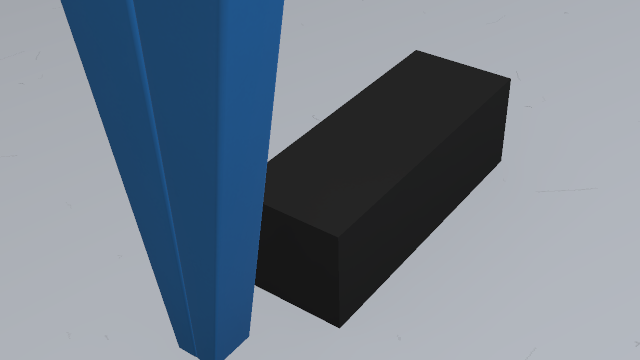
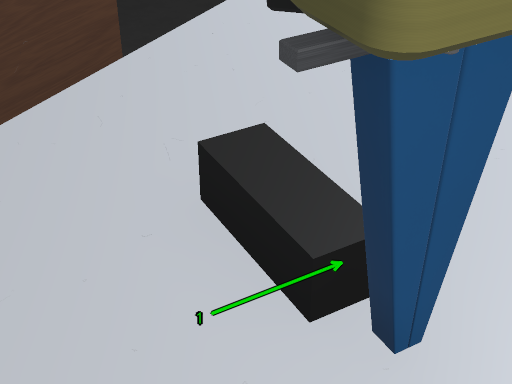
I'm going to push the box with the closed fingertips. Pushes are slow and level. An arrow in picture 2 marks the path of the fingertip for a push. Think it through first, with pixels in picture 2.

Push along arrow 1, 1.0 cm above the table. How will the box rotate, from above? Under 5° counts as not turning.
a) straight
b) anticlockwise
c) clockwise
Center of mass: (284, 212)
Path: (212, 313) to (340, 263)
Looking along the push, its line passes 3.5 cm right of the center of mass.
Pushing on the right turns it counterclockwise.
Answer: b
